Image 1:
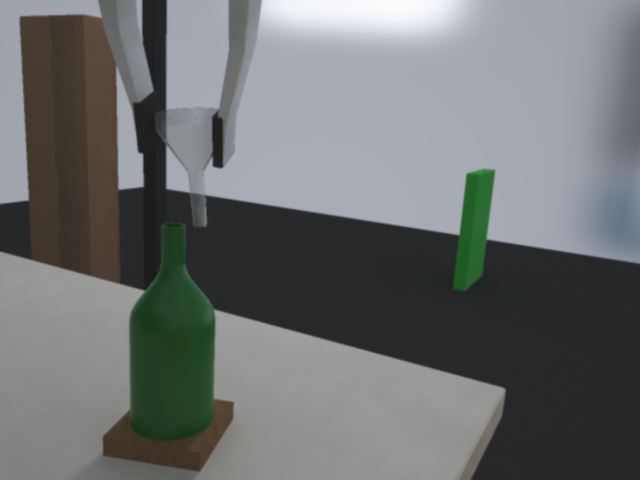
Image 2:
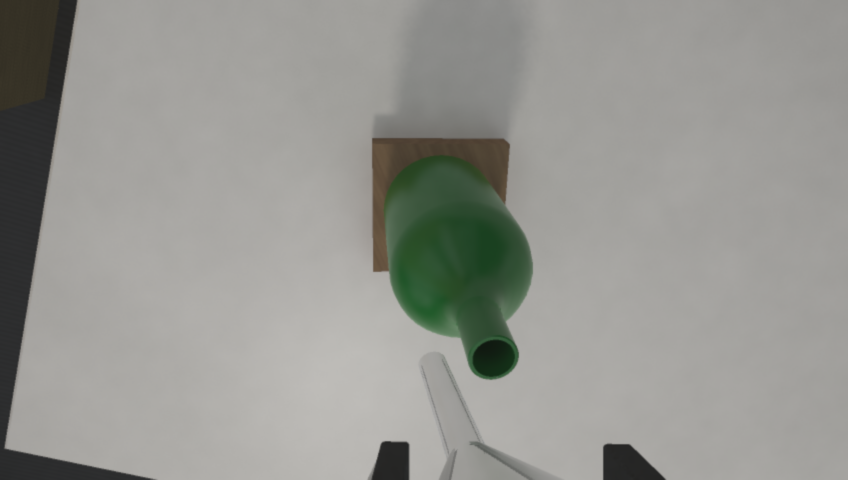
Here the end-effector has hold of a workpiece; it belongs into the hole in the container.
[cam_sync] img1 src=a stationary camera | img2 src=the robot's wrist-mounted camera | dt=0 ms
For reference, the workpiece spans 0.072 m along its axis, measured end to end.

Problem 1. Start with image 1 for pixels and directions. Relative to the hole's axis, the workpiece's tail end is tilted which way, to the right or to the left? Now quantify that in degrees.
Left, 5°

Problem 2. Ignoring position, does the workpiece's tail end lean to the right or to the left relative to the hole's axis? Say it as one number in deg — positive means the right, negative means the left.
-5

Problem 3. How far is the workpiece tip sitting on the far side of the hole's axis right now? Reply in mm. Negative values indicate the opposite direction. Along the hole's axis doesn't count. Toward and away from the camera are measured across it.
-6.7

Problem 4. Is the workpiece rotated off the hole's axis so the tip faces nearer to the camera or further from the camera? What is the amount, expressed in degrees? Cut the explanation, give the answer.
Nearer, 10°

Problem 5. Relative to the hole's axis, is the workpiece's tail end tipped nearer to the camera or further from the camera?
Further
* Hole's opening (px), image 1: (173, 225)
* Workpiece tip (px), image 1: (200, 226)
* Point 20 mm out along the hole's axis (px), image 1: (173, 194)
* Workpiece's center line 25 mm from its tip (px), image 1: (197, 187)
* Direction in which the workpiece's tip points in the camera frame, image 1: [0.07, 0.99, 0.08]
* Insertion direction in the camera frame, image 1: [-0.06, 0.97, 0.22]
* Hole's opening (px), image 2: (493, 358)
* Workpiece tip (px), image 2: (431, 362)
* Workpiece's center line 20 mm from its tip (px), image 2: (450, 412)
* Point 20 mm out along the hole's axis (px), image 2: (508, 399)
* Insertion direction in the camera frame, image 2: [-0.09, -0.36, 0.93]
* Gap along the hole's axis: 0.9 mm
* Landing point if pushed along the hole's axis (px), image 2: (431, 361)
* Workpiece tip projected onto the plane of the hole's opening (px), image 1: (200, 227)

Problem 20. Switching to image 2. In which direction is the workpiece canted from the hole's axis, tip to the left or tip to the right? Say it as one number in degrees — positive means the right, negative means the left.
-6

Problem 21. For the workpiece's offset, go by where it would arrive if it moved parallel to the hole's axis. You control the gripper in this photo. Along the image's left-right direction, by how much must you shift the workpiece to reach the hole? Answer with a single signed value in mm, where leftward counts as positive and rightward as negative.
-17.7 mm
